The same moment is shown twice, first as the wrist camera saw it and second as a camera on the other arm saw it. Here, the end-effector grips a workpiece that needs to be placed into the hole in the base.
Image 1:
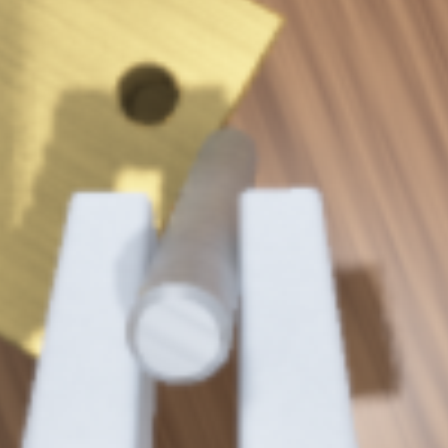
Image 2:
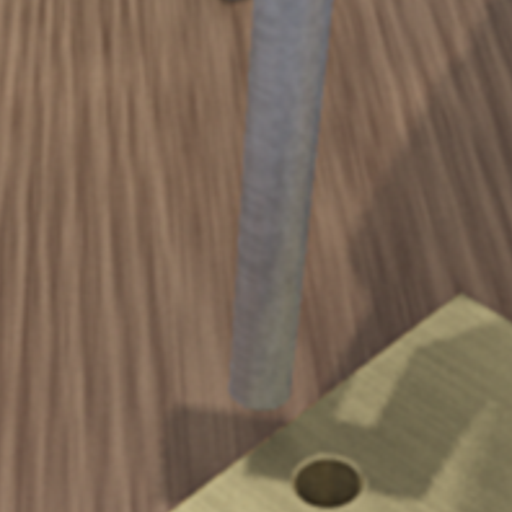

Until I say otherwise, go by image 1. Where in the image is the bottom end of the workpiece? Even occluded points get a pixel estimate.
(229, 155)

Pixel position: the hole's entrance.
(148, 94)

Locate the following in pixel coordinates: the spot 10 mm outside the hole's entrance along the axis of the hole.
(144, 88)

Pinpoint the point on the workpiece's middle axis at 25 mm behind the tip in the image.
(217, 197)

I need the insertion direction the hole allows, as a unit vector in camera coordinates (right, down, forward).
[-0.09, 0.21, 0.97]

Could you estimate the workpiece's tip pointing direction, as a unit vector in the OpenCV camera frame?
[-0.02, 0.02, 1.00]

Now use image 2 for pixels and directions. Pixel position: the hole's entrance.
(327, 480)

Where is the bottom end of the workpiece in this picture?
(259, 397)

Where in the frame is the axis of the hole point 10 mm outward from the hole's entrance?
(327, 419)

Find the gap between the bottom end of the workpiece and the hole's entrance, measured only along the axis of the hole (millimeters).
3.7

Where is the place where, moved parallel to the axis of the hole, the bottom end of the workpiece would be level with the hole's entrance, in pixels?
(260, 419)

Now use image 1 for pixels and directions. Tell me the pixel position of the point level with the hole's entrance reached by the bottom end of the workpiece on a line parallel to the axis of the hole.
(228, 156)

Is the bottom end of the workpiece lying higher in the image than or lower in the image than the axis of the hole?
Lower

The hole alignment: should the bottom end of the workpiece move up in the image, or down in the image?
Up

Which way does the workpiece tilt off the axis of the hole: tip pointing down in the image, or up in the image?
Up

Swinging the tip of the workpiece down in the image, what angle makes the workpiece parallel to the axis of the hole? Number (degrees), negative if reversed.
+11.2

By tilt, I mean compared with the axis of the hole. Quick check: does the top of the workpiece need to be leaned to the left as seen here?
No.

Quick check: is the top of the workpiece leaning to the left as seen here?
Yes.

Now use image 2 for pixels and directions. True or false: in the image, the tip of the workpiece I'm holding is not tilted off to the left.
False

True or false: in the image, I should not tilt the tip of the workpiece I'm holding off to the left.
True
